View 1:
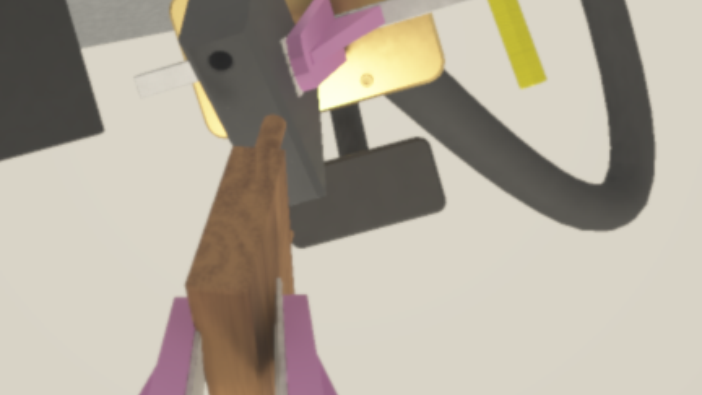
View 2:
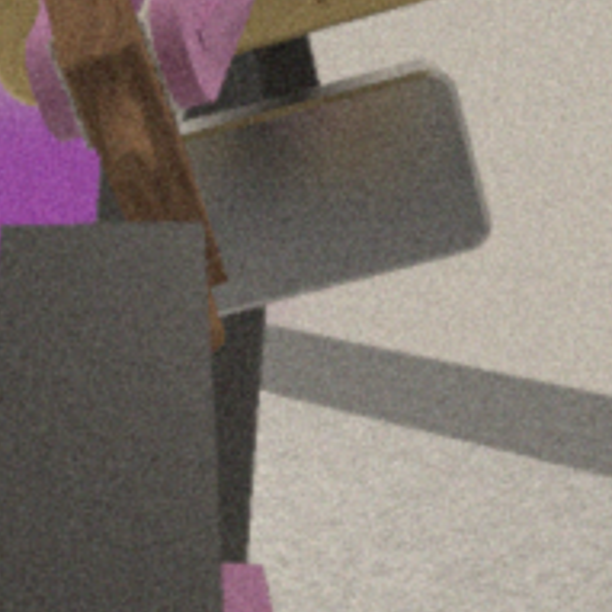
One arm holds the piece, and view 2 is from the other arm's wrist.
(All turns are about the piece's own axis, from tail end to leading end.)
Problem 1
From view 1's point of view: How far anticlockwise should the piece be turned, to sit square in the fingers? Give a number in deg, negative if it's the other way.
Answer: -5
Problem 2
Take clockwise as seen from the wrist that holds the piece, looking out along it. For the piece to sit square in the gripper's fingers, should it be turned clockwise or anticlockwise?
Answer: clockwise
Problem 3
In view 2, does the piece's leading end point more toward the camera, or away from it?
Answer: toward
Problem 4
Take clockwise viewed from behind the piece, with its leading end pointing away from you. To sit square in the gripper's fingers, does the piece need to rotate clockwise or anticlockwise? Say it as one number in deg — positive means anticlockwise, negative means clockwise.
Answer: -5
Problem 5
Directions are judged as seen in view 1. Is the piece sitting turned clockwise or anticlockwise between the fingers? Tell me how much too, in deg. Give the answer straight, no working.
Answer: 5° anticlockwise
